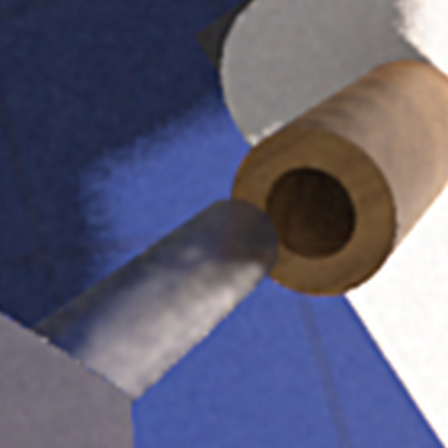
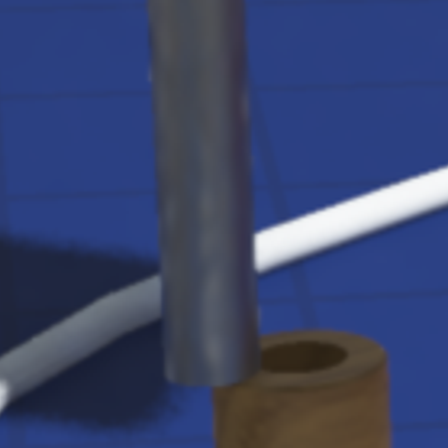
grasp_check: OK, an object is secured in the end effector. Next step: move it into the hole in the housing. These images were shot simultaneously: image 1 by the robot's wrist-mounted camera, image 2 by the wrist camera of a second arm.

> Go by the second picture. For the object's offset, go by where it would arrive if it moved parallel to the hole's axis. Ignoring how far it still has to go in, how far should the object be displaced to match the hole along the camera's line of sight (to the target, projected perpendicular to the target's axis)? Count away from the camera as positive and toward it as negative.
+2.2 mm

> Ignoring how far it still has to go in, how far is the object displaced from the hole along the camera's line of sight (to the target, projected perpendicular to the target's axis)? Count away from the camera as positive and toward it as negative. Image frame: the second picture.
-2.2 mm

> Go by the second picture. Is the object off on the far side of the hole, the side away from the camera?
No

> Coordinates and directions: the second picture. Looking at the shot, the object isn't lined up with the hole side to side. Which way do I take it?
Right

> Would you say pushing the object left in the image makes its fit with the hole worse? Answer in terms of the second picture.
Yes
